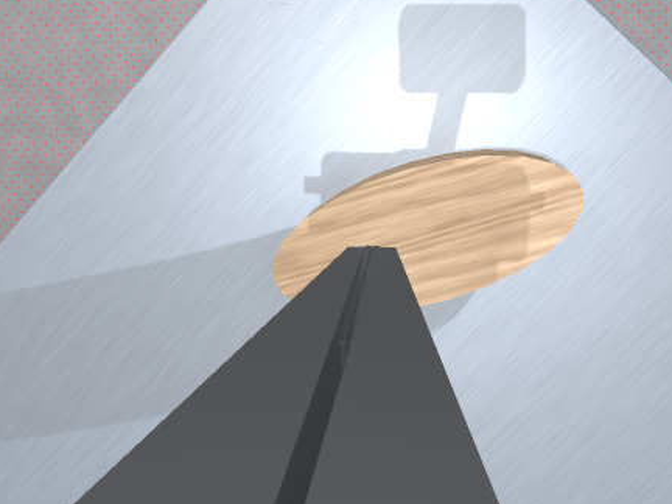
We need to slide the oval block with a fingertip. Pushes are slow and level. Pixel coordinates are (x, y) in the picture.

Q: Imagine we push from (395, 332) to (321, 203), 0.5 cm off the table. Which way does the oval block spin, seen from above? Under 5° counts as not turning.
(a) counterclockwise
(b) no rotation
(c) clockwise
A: c
